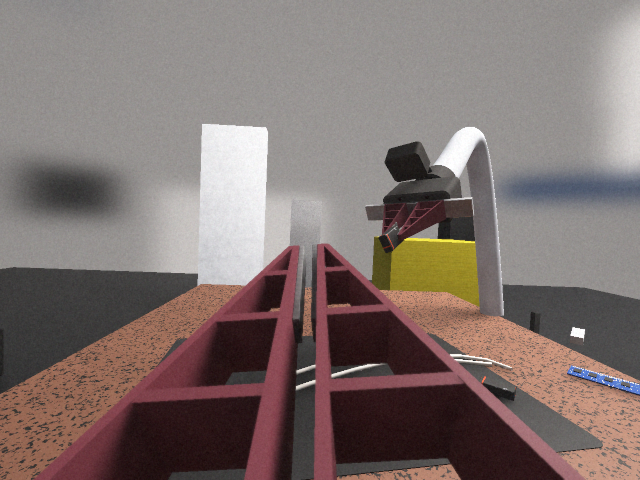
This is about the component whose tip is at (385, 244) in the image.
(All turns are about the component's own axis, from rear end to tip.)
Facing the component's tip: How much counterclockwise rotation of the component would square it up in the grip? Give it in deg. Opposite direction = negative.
-18

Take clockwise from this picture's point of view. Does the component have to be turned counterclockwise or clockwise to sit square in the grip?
Clockwise

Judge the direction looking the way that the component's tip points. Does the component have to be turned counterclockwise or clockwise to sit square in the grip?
Counterclockwise

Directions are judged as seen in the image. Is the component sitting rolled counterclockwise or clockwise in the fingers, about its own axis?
Counterclockwise
